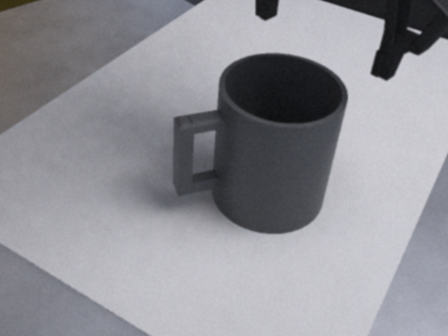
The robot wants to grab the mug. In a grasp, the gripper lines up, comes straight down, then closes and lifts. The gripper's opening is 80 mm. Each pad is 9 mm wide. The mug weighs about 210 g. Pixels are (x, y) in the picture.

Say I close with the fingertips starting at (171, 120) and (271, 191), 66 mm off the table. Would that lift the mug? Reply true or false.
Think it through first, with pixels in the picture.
Way in: clear.
The fingers overlap it by 10 mm from their tips.
Width at the pads: 13 mm
Once gripped, the pads press on it head-on.
Weight: about 210 g
Center of mass: (265, 151), 53 mm horizontally from the middle of where it's gripped
The pads can hold that.
Answer: true
